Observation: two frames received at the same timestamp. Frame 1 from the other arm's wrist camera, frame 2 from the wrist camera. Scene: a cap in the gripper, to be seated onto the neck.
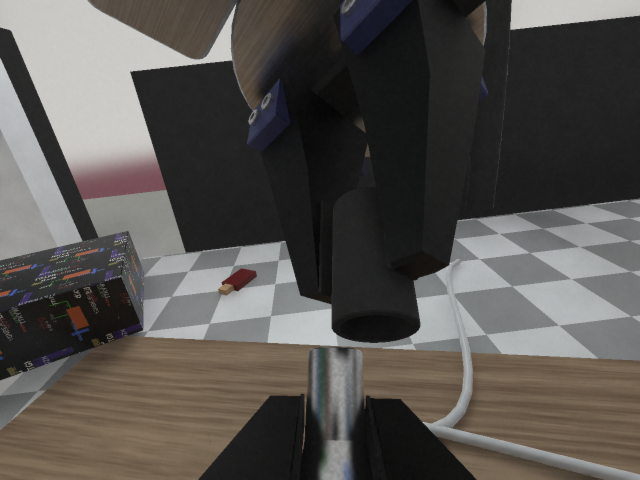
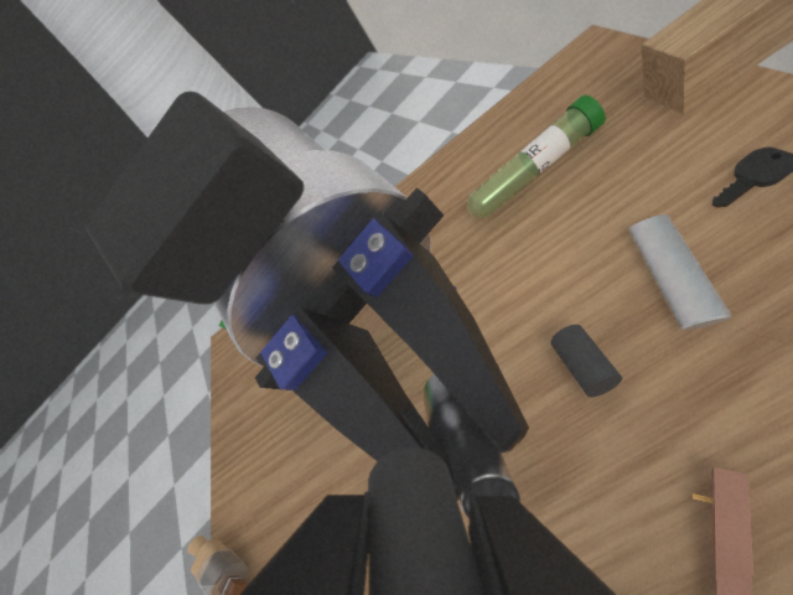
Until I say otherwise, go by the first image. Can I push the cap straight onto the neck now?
No. Swing the cap's rear end 5° towards the camera, pivoting on its leading end. Move the cap 9.2 mm left and 17.5 mm away from the camera. Then slide it straight on.
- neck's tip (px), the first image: (335, 352)
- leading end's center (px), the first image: (375, 329)
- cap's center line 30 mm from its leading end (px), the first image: (367, 217)
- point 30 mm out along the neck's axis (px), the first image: (335, 249)
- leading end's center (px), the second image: (409, 481)
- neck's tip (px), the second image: (490, 501)
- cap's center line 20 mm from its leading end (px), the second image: (422, 570)
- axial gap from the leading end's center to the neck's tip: 1.0 mm
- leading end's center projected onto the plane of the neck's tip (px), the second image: (408, 478)
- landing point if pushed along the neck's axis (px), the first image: (375, 334)

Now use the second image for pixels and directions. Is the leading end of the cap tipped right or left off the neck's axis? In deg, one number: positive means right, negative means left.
-2

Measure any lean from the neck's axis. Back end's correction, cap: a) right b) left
b
